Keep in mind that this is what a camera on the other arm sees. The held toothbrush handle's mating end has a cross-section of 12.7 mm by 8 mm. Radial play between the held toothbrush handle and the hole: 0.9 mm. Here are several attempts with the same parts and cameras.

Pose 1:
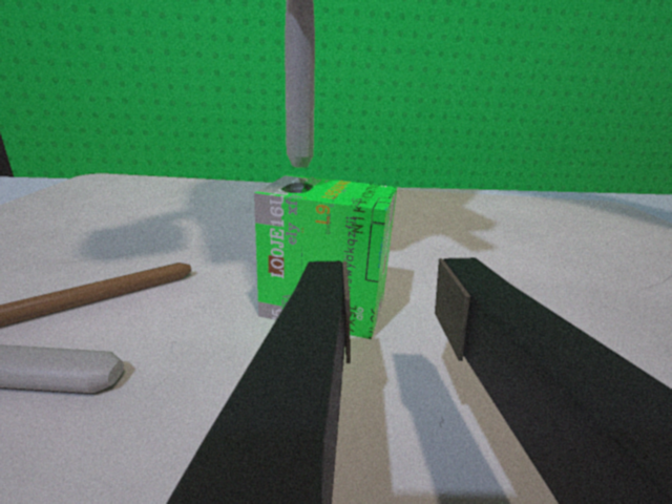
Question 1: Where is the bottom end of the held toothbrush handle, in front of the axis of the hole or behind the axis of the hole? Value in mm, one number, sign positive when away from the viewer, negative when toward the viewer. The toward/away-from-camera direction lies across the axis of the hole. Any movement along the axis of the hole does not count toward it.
4.3
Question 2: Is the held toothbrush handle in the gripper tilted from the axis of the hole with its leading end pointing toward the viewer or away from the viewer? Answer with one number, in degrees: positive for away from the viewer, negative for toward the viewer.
-2
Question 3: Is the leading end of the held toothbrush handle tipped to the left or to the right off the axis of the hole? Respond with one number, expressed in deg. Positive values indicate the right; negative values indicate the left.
1

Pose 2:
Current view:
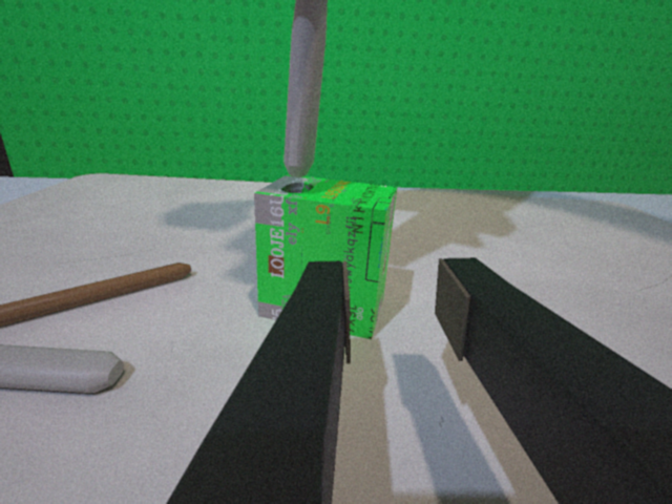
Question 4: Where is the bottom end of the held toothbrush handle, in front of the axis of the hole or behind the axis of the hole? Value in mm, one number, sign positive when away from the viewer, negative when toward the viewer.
-5.8
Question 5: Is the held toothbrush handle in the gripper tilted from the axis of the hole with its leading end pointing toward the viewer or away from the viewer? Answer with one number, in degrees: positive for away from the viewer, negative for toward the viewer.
3
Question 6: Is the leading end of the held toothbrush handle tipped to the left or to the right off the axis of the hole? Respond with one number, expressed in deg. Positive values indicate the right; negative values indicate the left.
-4

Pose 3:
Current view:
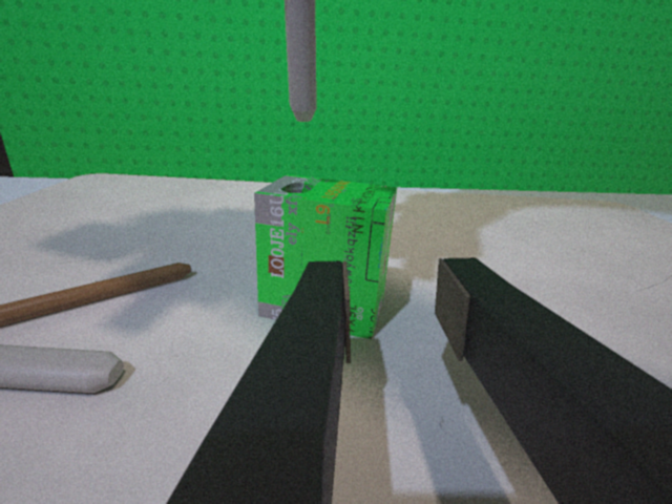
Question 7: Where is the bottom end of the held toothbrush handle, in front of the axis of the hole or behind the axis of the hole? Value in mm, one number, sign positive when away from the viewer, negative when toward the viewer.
2.5
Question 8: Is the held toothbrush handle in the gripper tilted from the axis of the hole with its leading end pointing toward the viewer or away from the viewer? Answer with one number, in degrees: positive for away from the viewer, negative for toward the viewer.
11
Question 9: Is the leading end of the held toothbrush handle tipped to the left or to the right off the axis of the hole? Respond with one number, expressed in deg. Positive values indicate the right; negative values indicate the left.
3

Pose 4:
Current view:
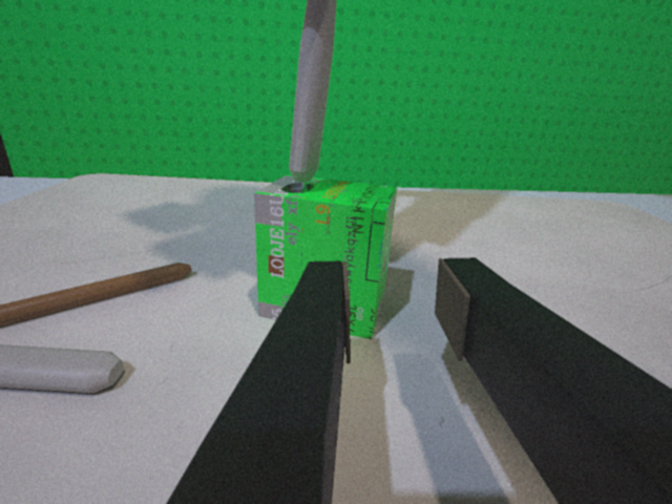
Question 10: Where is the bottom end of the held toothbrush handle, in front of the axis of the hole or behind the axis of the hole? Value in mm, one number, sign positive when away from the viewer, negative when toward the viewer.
-2.6
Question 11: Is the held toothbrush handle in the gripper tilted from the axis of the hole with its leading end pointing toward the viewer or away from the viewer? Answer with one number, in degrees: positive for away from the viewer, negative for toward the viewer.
3
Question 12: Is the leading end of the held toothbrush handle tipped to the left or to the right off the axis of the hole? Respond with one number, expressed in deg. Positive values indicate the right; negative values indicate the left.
-5

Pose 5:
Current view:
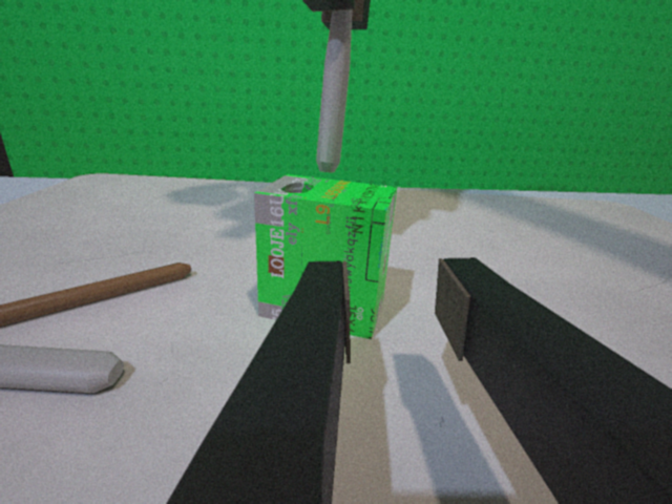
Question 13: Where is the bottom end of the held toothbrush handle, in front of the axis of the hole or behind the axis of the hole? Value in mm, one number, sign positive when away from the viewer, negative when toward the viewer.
23.9
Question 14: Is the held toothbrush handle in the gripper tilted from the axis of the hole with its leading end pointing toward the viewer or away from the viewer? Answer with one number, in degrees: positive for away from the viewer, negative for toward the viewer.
-8
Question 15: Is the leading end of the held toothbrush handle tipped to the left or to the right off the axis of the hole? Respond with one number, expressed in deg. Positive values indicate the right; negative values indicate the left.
-3

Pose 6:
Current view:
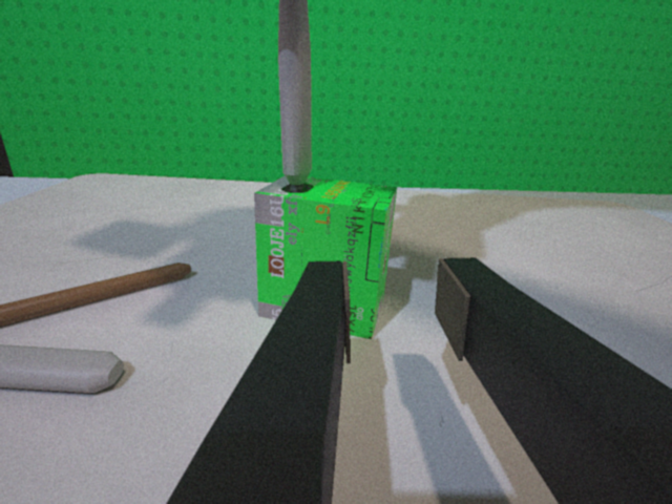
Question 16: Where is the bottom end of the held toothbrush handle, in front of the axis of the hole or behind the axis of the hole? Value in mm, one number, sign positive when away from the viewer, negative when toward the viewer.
1.7
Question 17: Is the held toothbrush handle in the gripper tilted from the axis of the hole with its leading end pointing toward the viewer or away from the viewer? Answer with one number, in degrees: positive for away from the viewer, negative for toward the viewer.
2
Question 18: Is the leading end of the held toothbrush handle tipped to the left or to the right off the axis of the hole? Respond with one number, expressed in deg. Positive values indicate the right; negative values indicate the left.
2

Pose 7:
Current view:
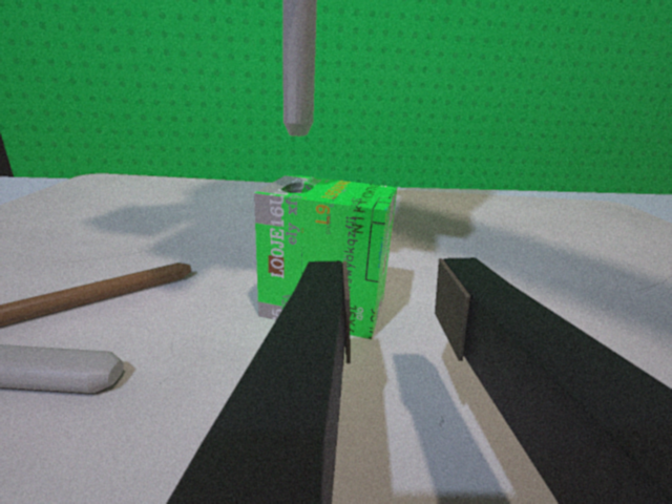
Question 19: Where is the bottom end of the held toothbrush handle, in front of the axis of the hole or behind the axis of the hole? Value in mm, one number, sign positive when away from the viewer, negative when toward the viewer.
0.0
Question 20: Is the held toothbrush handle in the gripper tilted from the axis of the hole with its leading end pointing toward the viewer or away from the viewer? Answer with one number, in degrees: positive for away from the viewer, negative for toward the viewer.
0
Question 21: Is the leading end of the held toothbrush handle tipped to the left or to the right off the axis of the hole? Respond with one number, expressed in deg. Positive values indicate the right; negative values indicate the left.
0

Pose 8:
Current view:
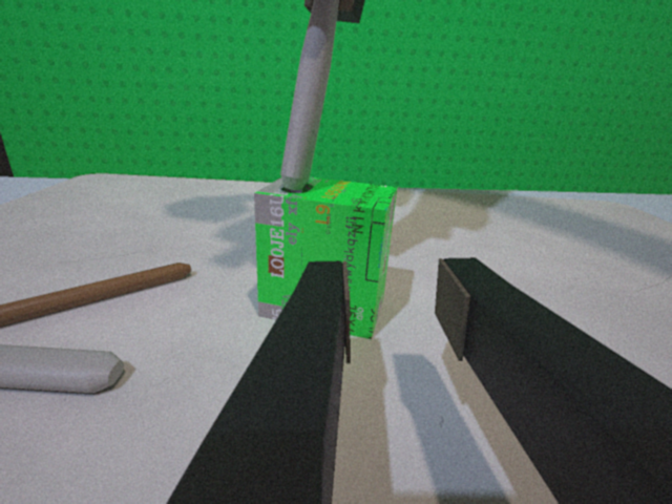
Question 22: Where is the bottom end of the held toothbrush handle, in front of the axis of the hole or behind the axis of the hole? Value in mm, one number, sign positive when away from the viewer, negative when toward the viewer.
-4.4
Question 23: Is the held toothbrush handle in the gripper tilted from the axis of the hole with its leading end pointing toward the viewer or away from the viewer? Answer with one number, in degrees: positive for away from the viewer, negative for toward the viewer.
-9
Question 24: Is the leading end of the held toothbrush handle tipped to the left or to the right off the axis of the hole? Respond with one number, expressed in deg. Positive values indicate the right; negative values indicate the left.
-10
